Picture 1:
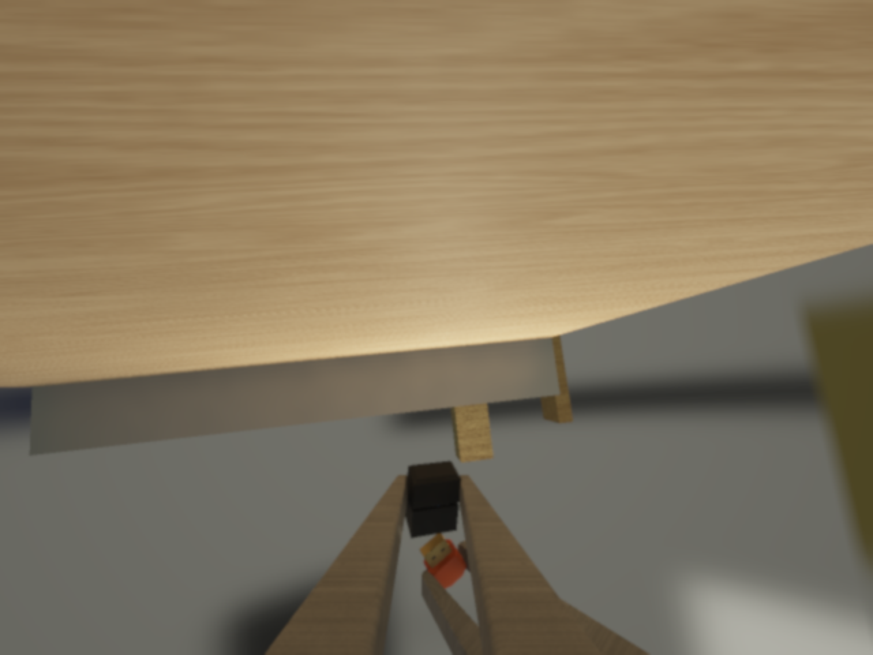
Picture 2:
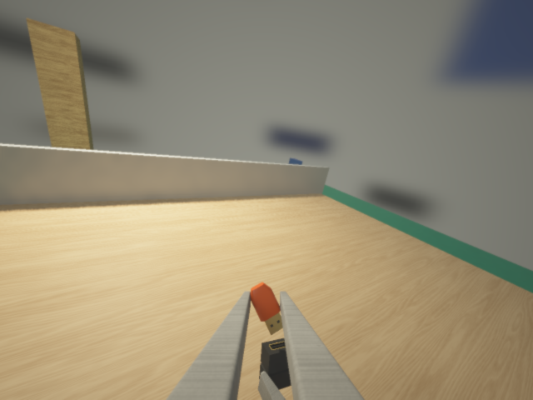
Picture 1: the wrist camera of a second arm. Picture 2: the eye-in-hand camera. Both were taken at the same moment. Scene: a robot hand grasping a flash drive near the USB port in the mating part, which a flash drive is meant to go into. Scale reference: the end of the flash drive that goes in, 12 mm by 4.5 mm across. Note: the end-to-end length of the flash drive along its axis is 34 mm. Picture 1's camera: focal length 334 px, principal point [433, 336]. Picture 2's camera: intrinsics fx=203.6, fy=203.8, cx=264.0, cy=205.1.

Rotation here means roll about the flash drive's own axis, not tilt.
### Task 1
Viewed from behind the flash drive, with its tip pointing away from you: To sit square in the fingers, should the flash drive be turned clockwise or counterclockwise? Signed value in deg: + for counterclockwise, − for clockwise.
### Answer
-12
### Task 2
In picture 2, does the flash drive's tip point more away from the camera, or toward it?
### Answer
away
